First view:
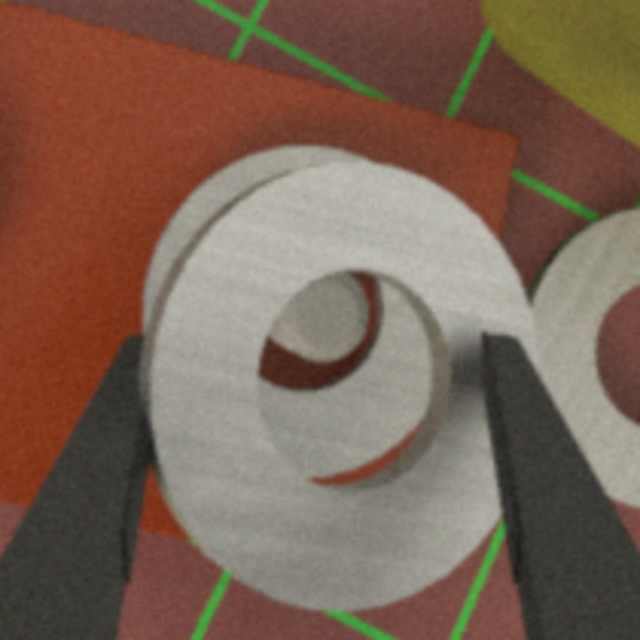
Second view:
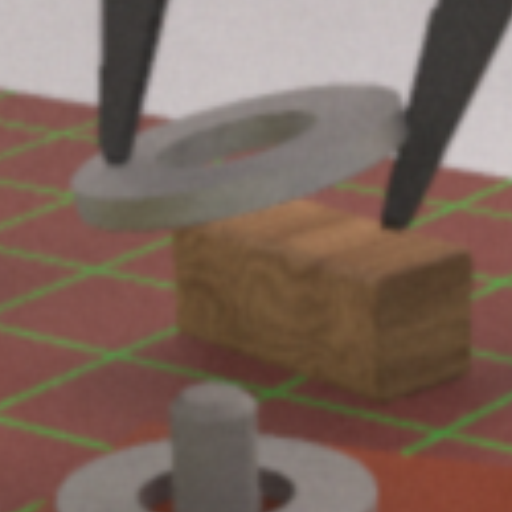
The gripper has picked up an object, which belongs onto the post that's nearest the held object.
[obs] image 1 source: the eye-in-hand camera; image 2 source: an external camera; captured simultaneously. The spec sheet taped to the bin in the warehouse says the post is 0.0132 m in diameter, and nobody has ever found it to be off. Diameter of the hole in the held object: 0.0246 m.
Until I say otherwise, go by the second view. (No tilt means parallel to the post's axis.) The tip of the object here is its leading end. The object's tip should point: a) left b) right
a
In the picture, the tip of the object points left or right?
right
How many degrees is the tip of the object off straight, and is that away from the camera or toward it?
2°, toward the camera
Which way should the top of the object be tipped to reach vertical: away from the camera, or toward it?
toward
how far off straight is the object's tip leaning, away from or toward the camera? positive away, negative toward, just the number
-2°
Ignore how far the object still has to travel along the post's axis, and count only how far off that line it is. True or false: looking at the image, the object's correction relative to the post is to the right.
False
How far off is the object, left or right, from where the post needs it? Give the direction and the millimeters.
5.9 mm right
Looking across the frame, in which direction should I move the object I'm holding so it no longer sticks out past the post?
To the left.
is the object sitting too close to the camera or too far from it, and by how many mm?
too far from the camera, 3.9 mm
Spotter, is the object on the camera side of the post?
No
